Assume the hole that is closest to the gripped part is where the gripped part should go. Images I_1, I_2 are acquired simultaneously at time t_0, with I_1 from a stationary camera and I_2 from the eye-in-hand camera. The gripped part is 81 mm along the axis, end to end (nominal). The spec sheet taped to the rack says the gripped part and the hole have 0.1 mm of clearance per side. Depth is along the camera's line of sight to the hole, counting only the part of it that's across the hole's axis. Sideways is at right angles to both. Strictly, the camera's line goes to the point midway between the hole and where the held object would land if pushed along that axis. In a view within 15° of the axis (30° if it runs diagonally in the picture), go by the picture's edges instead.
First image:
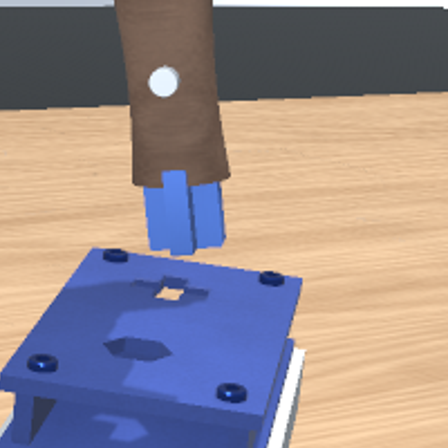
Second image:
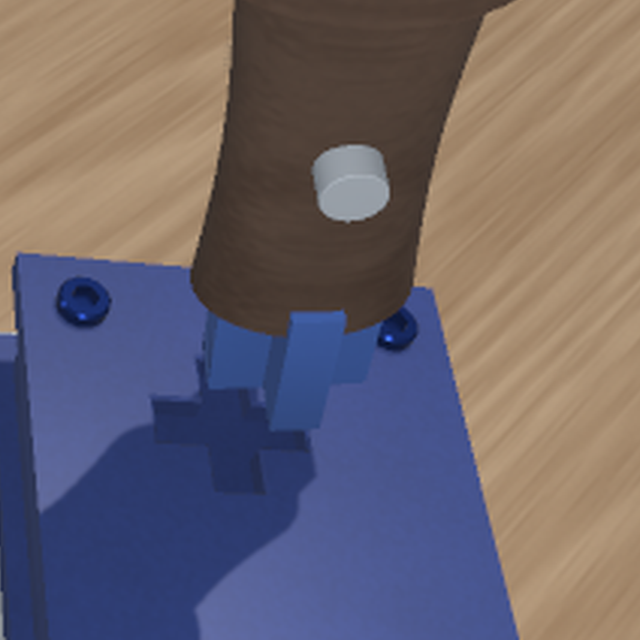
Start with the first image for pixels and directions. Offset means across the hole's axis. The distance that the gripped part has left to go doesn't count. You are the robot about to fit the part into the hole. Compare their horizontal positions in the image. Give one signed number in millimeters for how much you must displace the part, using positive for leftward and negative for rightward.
+2.3 mm

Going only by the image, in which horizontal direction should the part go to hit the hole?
Leftward

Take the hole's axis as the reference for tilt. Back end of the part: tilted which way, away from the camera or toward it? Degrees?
Away from the camera, 2°

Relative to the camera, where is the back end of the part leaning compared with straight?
Away from the camera

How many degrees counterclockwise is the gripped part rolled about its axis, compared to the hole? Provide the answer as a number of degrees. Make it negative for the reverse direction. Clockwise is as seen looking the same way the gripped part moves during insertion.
-1

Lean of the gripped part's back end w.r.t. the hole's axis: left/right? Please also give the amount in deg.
Left, 12 degrees

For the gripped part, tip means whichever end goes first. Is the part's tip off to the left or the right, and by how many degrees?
The right, 12°

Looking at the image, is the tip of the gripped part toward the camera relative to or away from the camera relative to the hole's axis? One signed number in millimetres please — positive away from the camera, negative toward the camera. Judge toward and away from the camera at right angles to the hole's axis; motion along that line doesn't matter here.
0.4
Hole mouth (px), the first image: (170, 286)
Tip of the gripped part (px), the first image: (188, 246)
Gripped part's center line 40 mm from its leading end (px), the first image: (166, 25)
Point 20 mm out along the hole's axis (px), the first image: (182, 180)
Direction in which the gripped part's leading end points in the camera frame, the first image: [0.09, 0.97, 0.23]
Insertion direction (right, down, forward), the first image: [-0.11, 0.96, 0.26]
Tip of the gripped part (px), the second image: (283, 367)
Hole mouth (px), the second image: (231, 423)
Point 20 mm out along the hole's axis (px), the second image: (307, 283)
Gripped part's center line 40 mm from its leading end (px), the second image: (356, 20)
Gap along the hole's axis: 7.8 mm
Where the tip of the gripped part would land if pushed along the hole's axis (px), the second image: (254, 418)
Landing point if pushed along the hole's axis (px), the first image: (183, 287)

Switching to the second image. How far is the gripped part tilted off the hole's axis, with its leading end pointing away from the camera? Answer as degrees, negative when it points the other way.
6
